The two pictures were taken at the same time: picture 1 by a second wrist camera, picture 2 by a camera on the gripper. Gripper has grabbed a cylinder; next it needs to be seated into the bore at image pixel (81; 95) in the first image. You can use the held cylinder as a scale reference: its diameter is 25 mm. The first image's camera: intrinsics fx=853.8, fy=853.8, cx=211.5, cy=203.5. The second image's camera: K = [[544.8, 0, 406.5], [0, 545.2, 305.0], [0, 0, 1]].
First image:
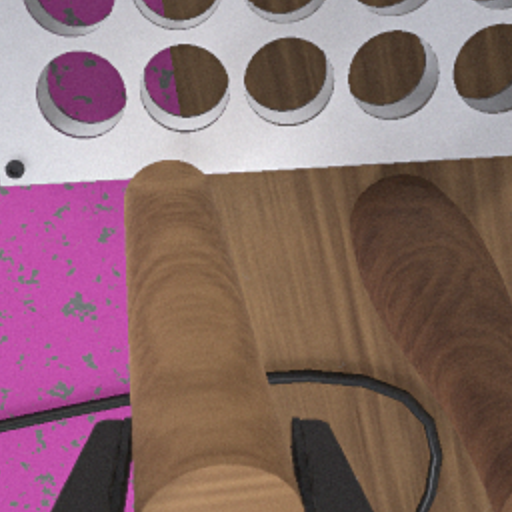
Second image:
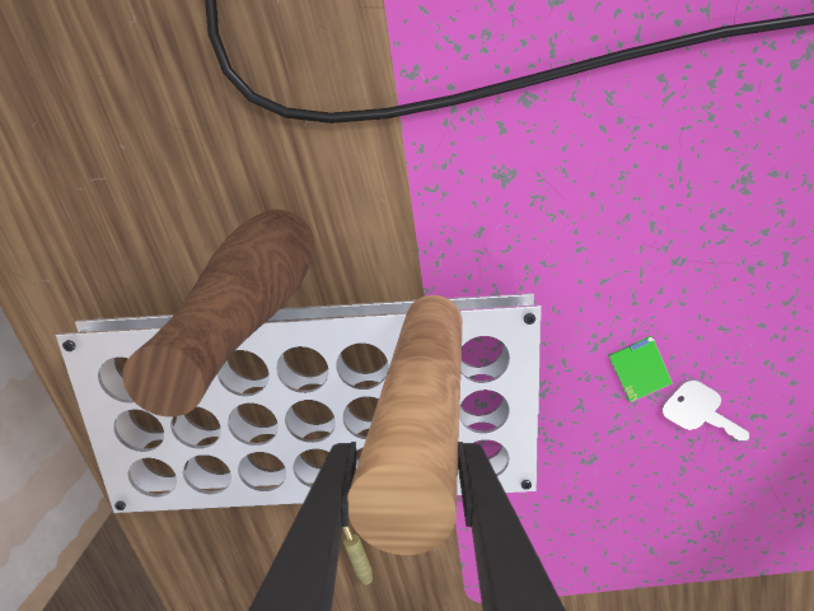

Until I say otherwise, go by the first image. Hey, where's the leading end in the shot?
x=169, y=202
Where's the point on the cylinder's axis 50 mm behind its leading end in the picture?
x=183, y=292
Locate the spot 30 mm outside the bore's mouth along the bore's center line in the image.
x=64, y=125
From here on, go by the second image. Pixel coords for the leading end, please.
x=433, y=322
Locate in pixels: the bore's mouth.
x=483, y=359
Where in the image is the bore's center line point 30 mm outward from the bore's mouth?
x=492, y=391
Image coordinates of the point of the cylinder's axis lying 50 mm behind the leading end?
x=424, y=373
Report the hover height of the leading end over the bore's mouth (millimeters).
15.3 mm
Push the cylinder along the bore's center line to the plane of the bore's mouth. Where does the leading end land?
x=432, y=309
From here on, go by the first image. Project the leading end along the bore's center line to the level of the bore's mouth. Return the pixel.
x=171, y=183
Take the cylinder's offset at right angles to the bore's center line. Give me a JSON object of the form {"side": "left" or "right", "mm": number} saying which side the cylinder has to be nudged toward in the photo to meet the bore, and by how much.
{"side": "left", "mm": 31.8}
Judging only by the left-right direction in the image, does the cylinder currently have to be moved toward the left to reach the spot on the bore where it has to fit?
Yes
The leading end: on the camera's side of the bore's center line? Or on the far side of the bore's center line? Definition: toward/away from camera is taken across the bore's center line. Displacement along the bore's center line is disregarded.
Far side
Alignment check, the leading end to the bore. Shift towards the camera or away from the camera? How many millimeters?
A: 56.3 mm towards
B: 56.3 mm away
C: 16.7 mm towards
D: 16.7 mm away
C
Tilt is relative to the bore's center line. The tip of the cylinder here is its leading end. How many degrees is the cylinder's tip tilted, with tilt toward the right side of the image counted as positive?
-7°
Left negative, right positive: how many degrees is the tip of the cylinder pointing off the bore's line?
-7°
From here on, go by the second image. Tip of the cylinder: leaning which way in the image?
Right
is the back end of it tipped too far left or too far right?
left
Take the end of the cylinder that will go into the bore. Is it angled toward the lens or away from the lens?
Away from the lens
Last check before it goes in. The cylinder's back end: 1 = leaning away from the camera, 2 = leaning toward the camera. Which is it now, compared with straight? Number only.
2
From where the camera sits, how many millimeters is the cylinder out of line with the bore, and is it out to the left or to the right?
18.5 mm, to the left
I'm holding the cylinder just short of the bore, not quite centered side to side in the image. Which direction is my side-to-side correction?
Rightward.
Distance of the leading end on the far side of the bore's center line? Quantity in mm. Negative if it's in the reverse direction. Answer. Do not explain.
-30.8
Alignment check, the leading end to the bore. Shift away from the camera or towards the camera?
Away
